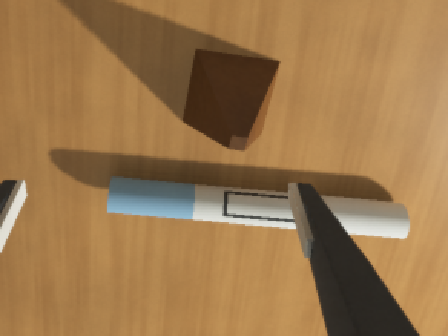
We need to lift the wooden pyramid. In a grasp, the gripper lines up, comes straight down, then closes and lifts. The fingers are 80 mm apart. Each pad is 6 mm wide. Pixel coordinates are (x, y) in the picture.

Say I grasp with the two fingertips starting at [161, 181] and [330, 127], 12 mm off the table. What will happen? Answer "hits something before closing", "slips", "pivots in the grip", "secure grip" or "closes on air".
closes on air
